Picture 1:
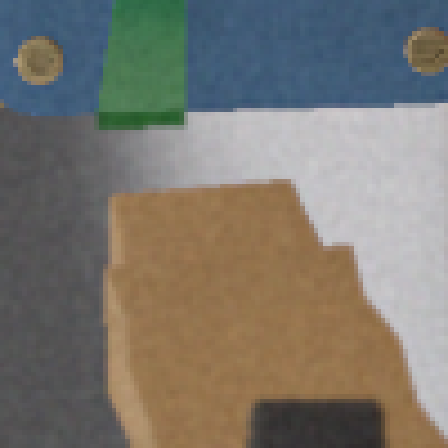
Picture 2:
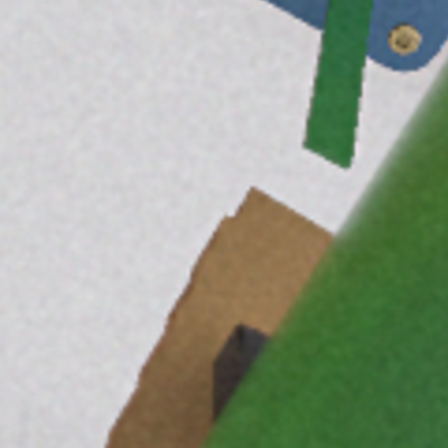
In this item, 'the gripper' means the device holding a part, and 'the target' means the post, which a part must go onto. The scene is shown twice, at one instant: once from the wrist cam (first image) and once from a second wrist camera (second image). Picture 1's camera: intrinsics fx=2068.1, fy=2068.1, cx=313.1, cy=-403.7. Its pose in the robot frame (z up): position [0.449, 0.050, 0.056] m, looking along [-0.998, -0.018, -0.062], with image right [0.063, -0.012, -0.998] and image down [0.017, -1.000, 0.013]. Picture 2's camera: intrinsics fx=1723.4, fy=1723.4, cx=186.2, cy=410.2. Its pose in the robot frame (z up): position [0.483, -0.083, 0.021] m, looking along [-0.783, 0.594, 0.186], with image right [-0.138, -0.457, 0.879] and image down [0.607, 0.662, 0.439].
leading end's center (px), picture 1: (202, 233)
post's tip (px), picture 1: (140, 120)
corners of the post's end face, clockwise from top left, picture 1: (96, 112), (185, 110), (185, 127), (96, 130)
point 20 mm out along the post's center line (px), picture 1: (134, 208)
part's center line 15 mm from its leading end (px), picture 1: (242, 349)
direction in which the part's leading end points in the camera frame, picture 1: [-0.19, -0.11, 0.97]
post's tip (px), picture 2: (327, 155)
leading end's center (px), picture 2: (283, 232)
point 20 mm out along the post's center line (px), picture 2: (313, 244)
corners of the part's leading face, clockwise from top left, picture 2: (252, 183), (341, 237), (313, 280), (225, 228)
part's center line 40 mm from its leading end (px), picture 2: (210, 409)
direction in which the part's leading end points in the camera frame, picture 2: [0.21, -0.48, 0.85]
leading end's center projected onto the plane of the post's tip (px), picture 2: (301, 133)
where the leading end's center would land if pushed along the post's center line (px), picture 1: (199, 131)
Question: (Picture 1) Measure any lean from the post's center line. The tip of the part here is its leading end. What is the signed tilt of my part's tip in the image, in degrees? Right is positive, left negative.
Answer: -8°
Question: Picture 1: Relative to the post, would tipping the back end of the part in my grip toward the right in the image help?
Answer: No
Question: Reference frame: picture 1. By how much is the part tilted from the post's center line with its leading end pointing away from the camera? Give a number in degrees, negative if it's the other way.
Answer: -5
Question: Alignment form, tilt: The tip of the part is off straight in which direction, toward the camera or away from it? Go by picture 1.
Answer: The tip is off straight by 5° toward the camera.
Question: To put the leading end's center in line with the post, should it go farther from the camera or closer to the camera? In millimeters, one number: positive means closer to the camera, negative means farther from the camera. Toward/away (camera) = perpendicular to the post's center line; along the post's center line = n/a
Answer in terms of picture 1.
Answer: 0.7
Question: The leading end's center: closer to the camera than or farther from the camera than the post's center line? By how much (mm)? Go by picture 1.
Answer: farther, 0.7 mm
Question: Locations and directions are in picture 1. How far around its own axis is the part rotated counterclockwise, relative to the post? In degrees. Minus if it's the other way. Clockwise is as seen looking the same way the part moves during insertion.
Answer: 1
